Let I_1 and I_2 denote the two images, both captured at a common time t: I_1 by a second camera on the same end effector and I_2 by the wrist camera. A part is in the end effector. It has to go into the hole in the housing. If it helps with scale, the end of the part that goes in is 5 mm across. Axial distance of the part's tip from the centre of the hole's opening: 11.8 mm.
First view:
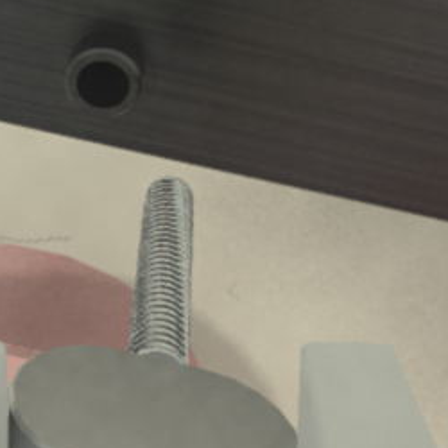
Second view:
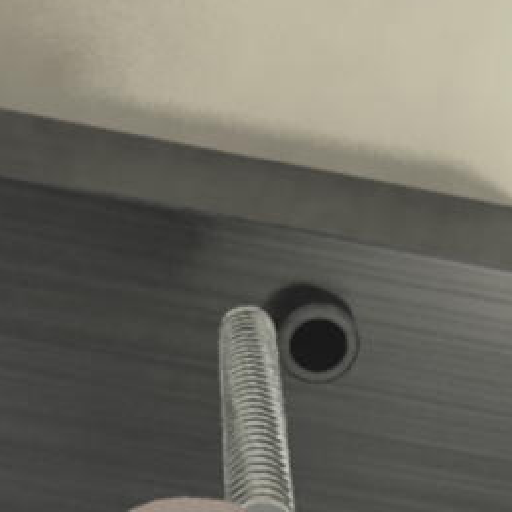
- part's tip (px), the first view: (169, 197)
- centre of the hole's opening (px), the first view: (102, 84)
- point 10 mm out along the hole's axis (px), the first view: (93, 131)
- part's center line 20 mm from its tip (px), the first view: (161, 302)
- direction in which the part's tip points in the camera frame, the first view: [0.08, -0.28, 0.96]
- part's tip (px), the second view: (246, 329)
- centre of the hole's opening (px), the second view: (318, 345)
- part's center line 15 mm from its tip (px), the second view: (252, 414)
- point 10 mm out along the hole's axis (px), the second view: (329, 385)
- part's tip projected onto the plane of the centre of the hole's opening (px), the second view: (239, 286)
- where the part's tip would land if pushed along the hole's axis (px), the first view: (174, 138)
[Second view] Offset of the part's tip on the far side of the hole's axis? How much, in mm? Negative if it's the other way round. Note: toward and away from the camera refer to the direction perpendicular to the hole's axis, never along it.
-8
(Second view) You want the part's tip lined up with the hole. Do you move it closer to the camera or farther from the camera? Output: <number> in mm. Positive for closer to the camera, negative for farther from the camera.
-8
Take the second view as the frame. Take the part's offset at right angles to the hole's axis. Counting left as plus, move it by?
-6 mm
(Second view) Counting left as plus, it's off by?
6 mm
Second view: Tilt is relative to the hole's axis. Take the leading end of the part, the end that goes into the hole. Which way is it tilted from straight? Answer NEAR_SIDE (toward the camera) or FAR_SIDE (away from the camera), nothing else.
NEAR_SIDE
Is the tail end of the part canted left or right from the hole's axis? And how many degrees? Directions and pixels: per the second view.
2° left
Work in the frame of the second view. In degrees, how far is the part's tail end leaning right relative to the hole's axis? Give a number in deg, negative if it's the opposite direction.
-2
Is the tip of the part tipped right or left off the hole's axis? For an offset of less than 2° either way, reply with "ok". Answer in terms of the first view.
ok
